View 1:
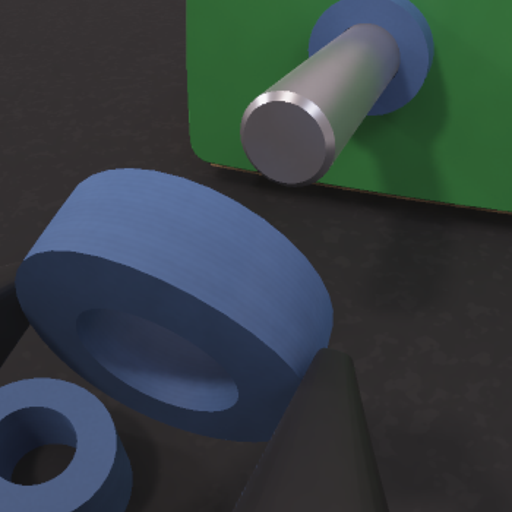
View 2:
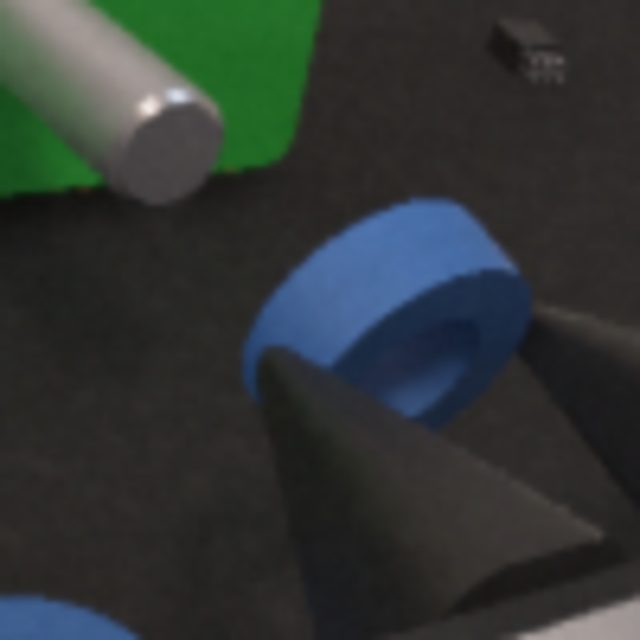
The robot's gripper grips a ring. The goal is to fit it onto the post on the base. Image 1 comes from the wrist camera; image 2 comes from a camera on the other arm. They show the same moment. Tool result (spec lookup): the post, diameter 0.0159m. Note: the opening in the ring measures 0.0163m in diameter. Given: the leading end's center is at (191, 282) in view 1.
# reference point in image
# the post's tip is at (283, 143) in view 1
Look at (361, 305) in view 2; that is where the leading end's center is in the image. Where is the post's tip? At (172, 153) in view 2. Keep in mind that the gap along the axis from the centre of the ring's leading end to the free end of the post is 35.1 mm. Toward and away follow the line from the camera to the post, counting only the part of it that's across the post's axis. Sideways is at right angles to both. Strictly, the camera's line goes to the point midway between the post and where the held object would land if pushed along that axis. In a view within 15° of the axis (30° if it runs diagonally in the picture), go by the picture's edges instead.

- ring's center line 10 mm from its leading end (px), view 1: (155, 363)
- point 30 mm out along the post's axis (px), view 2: (313, 281)
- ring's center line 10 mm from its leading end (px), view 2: (413, 374)
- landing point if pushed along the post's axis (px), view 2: (192, 153)
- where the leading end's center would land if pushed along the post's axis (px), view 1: (301, 148)

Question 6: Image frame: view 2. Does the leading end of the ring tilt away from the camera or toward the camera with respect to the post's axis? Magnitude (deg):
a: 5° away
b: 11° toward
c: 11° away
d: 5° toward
b

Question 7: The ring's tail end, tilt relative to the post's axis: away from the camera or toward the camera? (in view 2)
away

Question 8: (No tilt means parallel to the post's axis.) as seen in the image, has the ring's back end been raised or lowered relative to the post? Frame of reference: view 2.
it's been lowered.

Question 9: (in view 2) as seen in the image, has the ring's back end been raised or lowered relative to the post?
it's been lowered.

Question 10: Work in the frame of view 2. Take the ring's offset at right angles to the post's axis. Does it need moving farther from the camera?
No.

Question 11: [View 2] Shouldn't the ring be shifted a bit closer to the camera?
Yes

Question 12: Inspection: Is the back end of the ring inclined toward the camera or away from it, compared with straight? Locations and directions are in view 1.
The back end is inclined 9° away from the camera.

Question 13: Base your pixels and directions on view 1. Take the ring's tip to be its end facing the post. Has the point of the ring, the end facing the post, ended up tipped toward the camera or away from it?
Toward the camera
